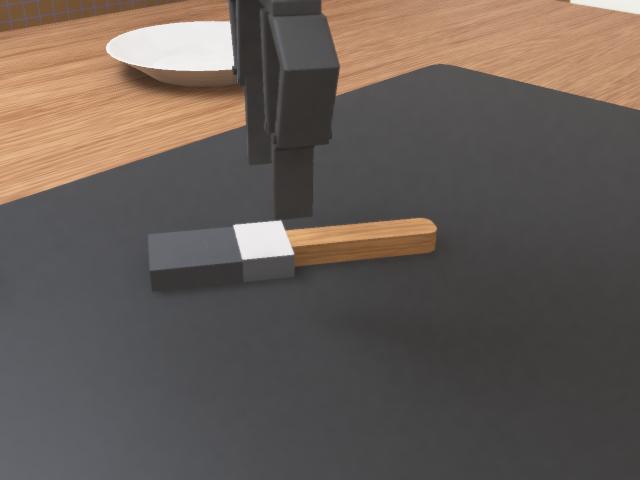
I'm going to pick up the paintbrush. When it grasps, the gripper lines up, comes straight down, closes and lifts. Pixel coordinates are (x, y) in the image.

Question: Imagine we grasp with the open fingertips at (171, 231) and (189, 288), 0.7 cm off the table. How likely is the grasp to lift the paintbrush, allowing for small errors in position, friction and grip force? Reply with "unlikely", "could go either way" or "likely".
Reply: likely
